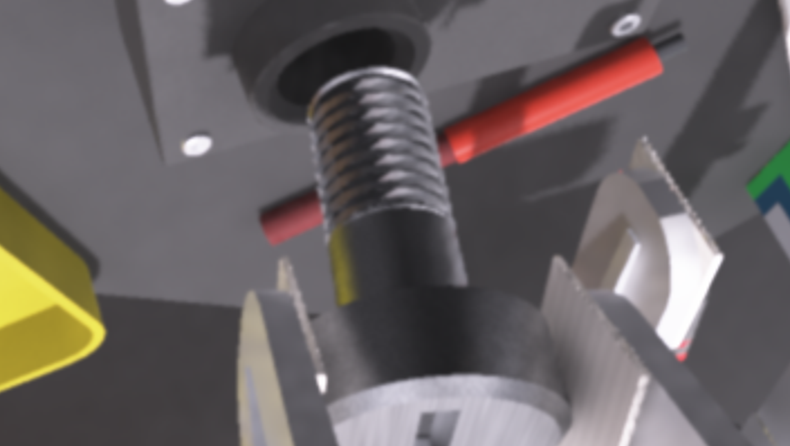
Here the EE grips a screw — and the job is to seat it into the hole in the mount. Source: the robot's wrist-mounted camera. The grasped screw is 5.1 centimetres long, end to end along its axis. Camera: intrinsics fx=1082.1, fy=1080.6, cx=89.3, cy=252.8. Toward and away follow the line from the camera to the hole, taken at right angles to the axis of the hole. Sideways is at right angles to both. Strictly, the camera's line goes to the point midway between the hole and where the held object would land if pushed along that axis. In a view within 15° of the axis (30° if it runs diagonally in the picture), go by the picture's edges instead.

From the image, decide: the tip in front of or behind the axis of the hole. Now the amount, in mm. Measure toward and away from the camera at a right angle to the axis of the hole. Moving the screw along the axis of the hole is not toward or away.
behind, 2.3 mm
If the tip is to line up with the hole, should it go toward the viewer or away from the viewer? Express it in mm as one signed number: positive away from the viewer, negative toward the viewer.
-2.3
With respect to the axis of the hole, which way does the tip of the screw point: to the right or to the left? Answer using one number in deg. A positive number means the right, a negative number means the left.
10
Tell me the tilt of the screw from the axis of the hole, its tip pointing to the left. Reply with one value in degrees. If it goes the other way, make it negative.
-10
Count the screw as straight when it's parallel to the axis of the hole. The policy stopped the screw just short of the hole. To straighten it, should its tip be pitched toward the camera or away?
Its tip should be pitched toward the camera.
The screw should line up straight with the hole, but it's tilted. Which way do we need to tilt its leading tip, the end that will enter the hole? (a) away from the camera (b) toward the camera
b
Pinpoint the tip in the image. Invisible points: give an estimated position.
x=364, y=102
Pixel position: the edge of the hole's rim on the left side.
x=283, y=105
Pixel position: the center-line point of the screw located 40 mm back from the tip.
x=413, y=361
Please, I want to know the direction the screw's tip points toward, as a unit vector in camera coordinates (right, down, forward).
[0.00, -0.83, 0.55]
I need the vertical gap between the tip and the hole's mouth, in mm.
3.6 mm
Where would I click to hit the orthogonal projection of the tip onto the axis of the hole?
x=350, y=100
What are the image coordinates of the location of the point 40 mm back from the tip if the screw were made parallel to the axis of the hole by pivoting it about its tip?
x=480, y=366
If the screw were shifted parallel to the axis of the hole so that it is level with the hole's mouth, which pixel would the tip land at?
x=355, y=82
